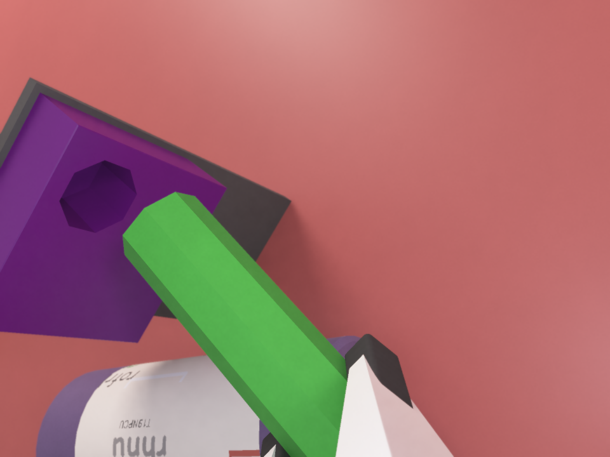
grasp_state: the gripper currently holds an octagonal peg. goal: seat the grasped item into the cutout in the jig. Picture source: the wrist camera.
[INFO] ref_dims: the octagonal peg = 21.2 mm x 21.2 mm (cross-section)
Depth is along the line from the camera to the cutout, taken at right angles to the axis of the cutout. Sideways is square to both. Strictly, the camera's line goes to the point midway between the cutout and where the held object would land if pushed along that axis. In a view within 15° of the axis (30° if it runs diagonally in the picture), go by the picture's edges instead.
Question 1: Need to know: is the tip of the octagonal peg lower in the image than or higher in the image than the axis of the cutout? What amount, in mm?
6 mm higher

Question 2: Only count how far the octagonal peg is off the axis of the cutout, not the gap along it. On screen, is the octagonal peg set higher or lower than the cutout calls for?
higher

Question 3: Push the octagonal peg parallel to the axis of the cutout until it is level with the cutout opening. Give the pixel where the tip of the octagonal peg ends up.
(107, 176)

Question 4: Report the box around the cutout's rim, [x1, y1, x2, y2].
[60, 161, 135, 231]

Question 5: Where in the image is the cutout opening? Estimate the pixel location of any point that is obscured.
(100, 197)

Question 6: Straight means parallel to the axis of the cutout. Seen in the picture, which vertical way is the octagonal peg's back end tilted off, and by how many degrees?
Down, 5°

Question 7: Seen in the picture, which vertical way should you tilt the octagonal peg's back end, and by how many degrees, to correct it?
Up, 5°

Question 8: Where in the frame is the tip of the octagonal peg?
(160, 225)

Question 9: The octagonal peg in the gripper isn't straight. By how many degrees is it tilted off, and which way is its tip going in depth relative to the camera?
19°, tip toward the camera

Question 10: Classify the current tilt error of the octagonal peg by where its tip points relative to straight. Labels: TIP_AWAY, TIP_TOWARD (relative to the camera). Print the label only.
TIP_TOWARD

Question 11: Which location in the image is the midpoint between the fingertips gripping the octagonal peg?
(328, 400)

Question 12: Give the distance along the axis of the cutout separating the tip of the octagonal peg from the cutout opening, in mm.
29

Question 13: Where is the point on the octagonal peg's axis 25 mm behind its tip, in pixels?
(221, 295)

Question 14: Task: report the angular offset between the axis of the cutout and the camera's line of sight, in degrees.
37
